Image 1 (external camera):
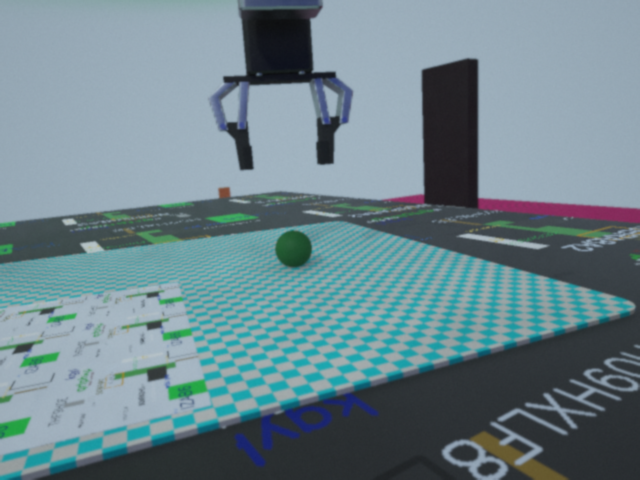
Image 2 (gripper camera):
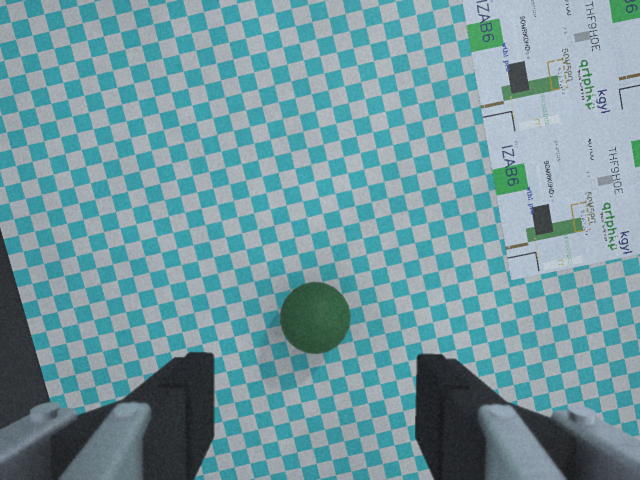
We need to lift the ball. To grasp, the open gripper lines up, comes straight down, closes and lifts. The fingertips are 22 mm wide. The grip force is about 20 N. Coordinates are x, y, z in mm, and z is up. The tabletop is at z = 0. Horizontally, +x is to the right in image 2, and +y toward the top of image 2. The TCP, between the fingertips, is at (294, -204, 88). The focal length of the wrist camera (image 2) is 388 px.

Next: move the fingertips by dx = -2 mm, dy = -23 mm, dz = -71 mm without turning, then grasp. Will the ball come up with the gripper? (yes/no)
no

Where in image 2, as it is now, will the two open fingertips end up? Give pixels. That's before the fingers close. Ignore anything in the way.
(250, 374) and (370, 374)

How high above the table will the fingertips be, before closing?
16 mm
